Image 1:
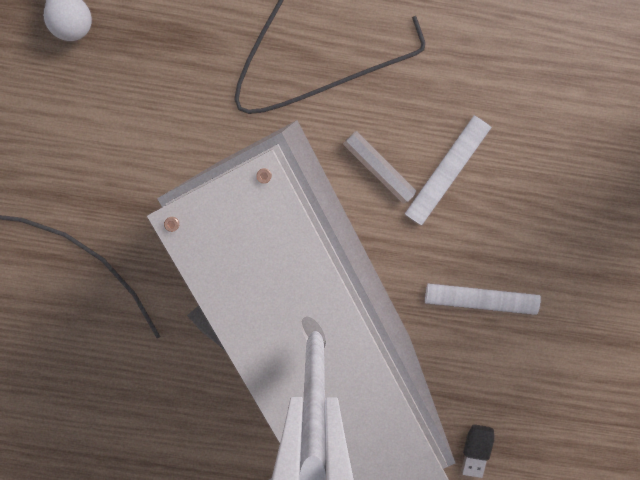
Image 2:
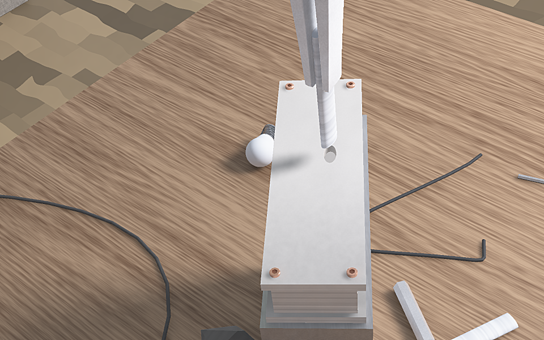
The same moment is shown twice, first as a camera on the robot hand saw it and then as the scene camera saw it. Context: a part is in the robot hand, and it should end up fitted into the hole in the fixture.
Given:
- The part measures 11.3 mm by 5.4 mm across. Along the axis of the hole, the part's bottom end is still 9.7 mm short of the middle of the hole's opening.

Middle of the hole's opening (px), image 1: (313, 333)
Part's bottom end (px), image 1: (315, 349)
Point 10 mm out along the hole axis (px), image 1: (313, 345)
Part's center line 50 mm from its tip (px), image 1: (313, 445)
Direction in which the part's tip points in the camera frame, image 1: [0.00, -0.26, 0.97]
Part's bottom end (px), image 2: (329, 140)
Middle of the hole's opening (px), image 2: (329, 153)
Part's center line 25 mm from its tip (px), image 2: (326, 99)
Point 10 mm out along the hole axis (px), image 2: (329, 138)
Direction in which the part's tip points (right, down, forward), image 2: [0.10, 0.68, 0.73]
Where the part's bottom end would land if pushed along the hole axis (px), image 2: (329, 155)
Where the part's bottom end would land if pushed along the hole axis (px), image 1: (315, 337)
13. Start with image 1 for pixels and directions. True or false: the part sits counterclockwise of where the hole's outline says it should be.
False.
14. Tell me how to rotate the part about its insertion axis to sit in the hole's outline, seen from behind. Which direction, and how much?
Counterclockwise, 29 degrees
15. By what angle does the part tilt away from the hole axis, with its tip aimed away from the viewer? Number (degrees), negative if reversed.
-2
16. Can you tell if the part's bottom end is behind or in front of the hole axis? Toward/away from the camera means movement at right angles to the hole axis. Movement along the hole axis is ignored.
Behind
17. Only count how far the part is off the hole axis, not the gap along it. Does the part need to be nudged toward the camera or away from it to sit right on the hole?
Toward it
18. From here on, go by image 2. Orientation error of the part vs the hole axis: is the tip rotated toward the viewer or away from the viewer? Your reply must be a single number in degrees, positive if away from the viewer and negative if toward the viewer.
2
